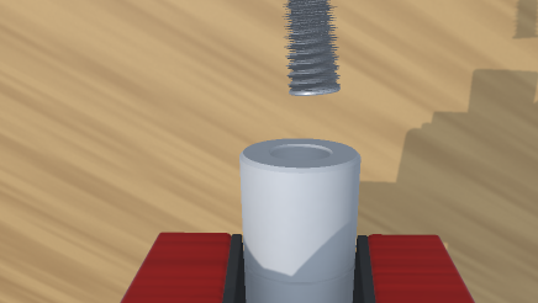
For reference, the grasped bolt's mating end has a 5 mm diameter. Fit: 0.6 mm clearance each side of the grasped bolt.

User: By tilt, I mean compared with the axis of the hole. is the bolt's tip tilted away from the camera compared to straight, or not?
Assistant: no

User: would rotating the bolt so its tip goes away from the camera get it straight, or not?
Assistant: yes

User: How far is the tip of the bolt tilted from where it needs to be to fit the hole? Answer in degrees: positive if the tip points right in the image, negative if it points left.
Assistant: +5°

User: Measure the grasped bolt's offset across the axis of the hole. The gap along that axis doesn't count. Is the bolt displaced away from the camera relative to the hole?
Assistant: No

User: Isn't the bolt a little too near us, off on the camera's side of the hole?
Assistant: Yes

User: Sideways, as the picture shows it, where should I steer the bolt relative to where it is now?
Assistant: Further left
